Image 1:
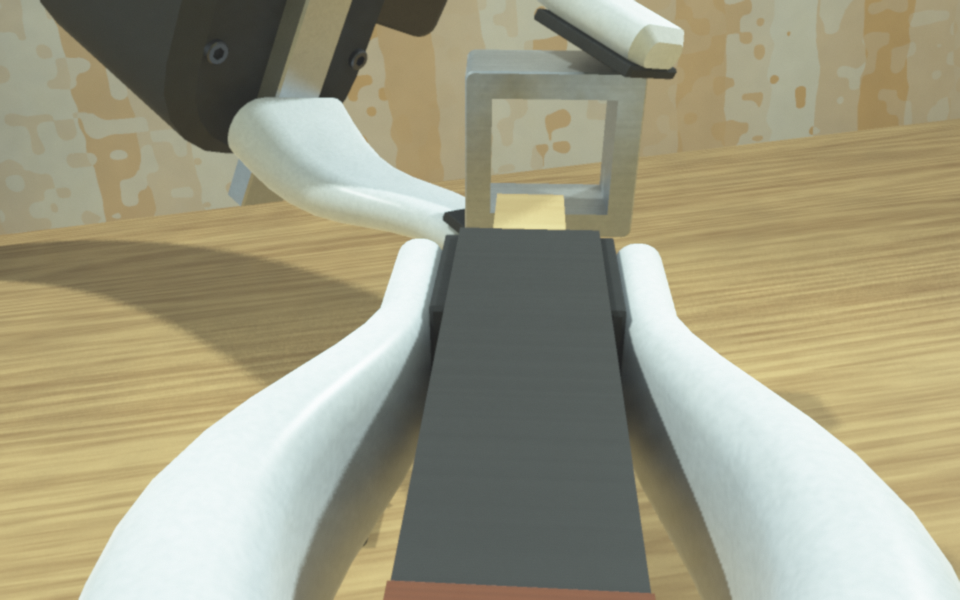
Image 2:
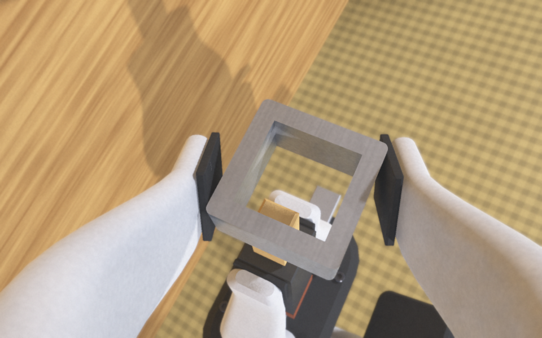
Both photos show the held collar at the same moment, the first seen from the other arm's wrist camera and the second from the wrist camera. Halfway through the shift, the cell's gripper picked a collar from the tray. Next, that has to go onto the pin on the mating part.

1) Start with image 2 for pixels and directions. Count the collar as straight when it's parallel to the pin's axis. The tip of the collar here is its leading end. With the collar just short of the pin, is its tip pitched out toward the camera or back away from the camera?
Back away from the camera
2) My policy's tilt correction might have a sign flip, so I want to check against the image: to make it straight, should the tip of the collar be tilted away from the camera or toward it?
The tip should be tilted toward the camera.
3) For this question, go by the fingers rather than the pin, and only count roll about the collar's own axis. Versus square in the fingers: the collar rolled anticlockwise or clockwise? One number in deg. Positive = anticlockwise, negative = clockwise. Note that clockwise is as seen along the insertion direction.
-23
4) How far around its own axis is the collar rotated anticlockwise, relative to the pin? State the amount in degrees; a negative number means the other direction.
1
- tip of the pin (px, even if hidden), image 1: (529, 222)
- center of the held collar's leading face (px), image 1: (551, 158)
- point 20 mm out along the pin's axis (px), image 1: (530, 176)
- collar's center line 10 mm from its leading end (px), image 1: (548, 138)
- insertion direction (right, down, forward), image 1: [-0.07, 0.49, -0.87]
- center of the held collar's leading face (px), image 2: (297, 198)
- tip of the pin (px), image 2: (273, 221)
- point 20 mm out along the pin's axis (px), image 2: (269, 192)
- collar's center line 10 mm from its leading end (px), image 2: (298, 183)
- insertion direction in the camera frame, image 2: [0.06, 0.43, 0.90]
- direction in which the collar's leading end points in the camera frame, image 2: [0.05, 0.38, 0.92]
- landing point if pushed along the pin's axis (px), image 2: (298, 218)
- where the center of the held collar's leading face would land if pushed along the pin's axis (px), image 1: (552, 190)
